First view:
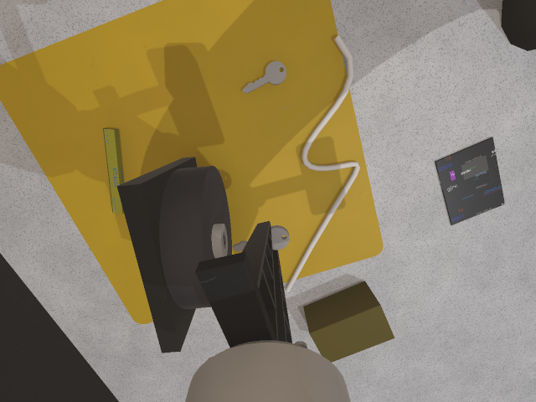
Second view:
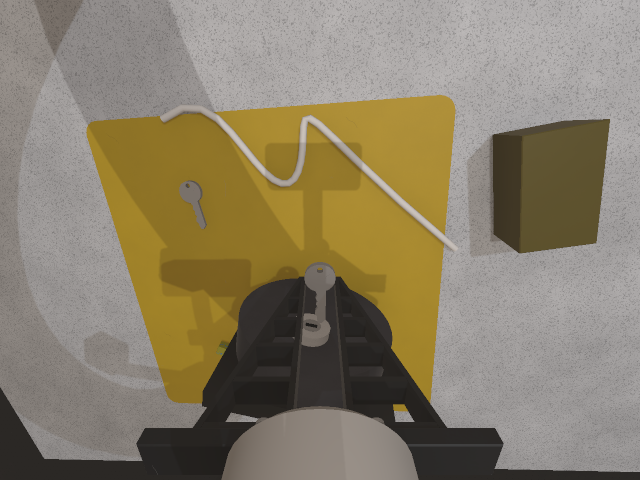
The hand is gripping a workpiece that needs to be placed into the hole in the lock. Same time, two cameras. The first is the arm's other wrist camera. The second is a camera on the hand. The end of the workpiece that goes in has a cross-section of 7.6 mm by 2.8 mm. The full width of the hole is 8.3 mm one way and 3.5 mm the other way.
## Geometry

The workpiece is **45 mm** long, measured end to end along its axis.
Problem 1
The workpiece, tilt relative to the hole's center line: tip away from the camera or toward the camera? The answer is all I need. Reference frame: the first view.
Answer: away
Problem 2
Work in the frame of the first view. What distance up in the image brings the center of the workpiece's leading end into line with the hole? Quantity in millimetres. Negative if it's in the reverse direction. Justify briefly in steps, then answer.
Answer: Tip at (233, 247), hole at (224, 240)
Gap along the axis ≈ 6.5 mm
Pushed straight in, it lands at (224, 248)
Its miss has a component of 7.7 px down in the image
Scale that way ≈ 1.3 px/mm
Offset = 7.7 / 1.3 = 5.9 mm
So: 5.9
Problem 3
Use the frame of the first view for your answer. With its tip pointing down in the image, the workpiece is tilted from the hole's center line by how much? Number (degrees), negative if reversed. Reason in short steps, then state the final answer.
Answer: Tip at (233, 247)
30 mm back along its center line: (270, 239)
If it were straight, that would be at (271, 244)
The difference has a component of 5.2 px up in the image
At about 1.31 px/mm, that's 5.2 / 1.31 = 4.0 mm
Its rear end leans asin(4.0 / 30) = 8° that way, so its tip points down in the image
So: 8
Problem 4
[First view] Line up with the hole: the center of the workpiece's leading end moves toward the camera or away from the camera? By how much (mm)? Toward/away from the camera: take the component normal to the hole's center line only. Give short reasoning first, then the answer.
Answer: The first view: tip at (233, 247), hole at (224, 240)
The second view: tip at (319, 321), hole at (311, 325)
Let g be the gap along the axis, d the offset away from the first view's camera, and s the offset downward in the first view
s ≈ 6.0 mm
In the first view it looks 6.3 mm out along the axis: 0.98 g + 0.19 d = 6.3
In the second view it looks 5.2 mm across the axis (right is positive): 0.44 d + 0.9 s = 5.2
Solving: g = 6.5 mm, d = -0.5 mm
So: away, 0.5 mm
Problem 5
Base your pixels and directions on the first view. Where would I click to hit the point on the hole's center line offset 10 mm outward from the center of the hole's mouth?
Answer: (237, 239)
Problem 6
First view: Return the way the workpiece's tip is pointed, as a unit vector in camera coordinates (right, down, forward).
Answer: [-0.97, 0.23, 0.10]
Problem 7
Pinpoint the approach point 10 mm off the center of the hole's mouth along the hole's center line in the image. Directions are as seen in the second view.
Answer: (313, 313)
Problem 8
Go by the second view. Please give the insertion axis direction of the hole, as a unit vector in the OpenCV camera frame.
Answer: [-0.17, 0.92, 0.36]
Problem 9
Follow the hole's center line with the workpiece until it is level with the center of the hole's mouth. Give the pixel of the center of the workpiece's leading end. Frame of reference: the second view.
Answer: (318, 329)
